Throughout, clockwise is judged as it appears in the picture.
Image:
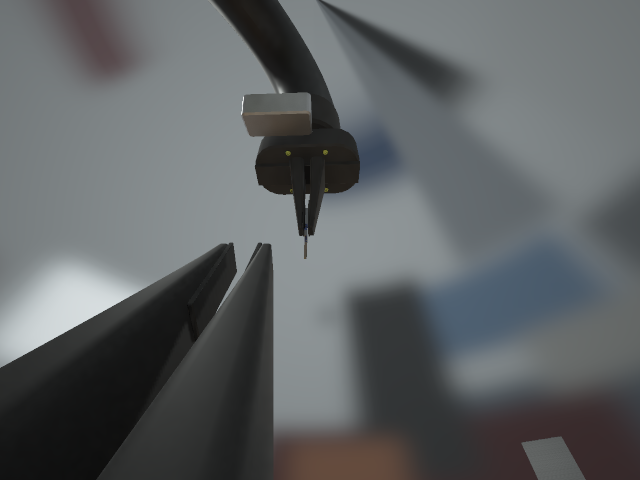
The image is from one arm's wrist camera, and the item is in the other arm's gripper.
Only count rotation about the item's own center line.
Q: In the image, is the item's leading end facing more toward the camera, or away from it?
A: toward

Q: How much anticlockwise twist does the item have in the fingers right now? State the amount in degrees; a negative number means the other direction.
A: -5
